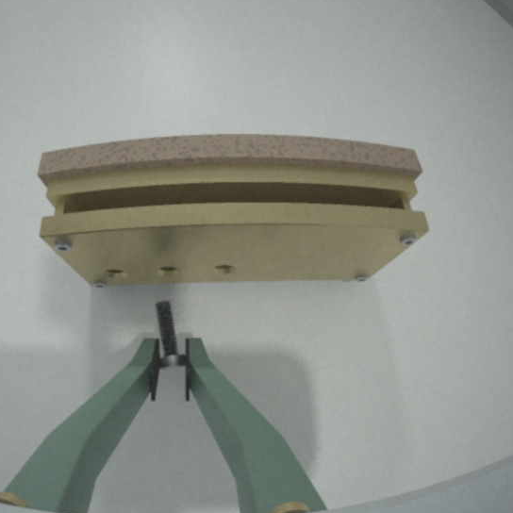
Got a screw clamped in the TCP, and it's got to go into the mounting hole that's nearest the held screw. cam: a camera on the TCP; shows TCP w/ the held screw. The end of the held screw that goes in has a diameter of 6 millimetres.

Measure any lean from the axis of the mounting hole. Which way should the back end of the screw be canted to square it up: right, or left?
It should be canted left.

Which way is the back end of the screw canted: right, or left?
It's canted right.

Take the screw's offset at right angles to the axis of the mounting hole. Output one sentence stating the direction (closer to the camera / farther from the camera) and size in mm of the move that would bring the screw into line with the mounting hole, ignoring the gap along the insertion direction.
Move it 3.5 mm closer to the camera.

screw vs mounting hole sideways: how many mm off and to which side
1.9 mm, left

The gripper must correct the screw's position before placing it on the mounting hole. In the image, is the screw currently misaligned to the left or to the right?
To the left
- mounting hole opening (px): (168, 271)
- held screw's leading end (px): (162, 302)
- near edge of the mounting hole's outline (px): (168, 268)
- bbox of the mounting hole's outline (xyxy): [159, 268, 177, 274]
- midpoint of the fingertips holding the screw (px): (172, 350)
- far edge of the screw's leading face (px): (162, 303)
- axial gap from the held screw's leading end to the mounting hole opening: 10.3 mm
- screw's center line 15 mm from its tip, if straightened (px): (162, 344)
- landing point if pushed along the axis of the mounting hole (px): (162, 274)
